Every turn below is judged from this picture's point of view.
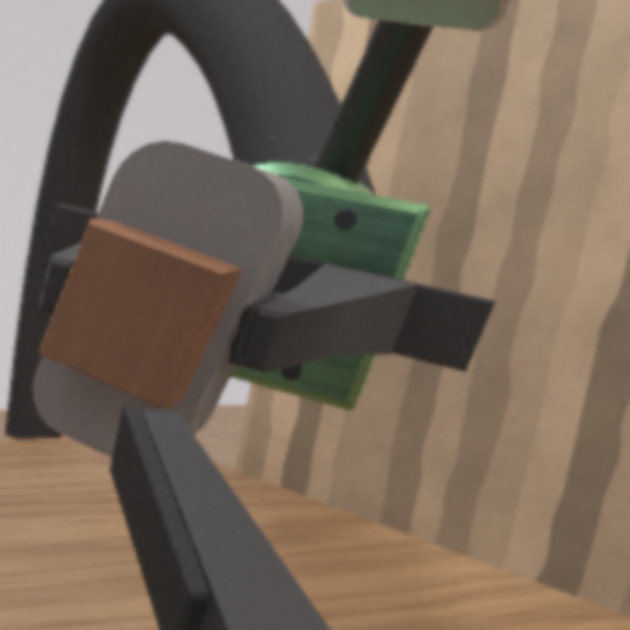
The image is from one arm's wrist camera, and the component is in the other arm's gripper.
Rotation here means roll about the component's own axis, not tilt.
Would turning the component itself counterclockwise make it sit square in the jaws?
yes

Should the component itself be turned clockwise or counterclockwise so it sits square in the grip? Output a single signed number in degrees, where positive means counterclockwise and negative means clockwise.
7.3
